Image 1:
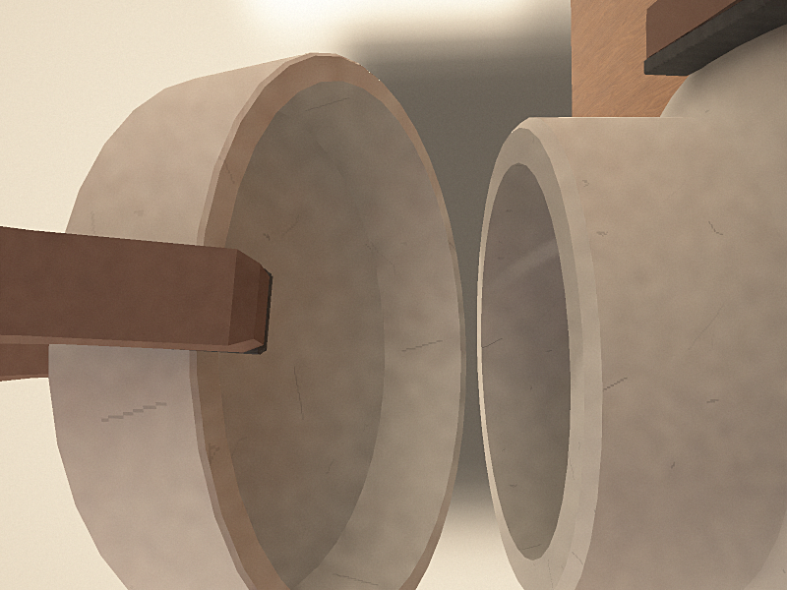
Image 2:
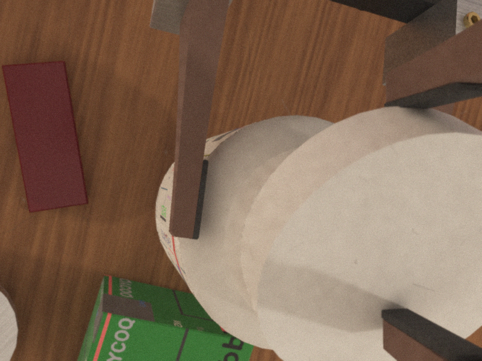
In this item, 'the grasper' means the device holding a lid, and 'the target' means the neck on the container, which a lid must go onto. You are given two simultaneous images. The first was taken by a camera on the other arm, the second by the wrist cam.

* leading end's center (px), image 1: [378, 341]
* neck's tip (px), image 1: [514, 357]
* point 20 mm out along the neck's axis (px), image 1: [306, 361]
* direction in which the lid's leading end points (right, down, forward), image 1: [0.91, -0.06, -0.41]
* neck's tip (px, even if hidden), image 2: [341, 247]
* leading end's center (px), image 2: [371, 234]
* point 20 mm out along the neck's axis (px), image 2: [399, 266]
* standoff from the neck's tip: 13 mm
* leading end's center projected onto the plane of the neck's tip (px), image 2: [336, 226]
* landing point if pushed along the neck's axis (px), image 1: [524, 339]
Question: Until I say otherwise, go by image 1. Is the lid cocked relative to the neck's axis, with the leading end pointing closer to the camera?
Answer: yes
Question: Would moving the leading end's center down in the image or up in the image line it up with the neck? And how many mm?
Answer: down, 2 mm
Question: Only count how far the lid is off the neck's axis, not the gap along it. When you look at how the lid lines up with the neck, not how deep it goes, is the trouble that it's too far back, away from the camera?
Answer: No
